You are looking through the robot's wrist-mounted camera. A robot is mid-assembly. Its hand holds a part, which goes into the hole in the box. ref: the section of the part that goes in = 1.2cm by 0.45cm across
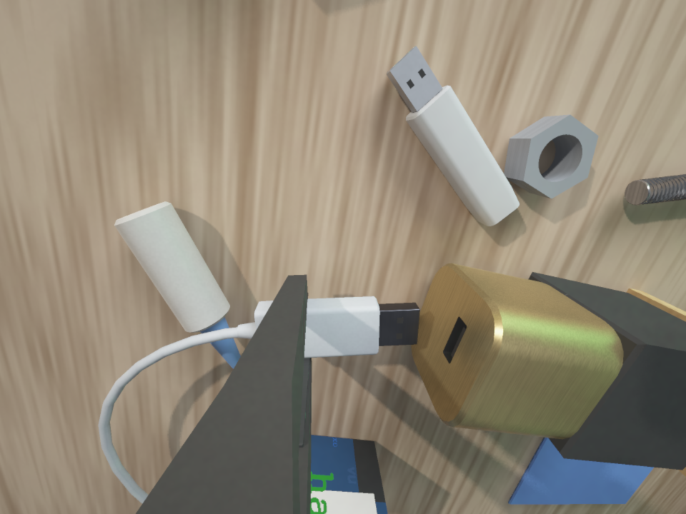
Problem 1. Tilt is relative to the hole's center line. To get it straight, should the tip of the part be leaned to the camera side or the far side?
Lean it 9° to the far side.
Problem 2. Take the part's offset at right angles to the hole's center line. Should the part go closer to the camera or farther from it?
Closer
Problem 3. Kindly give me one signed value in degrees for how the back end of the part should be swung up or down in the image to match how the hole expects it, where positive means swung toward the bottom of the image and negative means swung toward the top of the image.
-12°
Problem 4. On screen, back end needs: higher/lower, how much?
Higher, 12°
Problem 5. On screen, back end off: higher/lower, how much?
Lower, 12°
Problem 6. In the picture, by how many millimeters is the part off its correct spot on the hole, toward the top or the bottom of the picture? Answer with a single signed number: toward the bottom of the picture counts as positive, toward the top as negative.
-2.9 mm
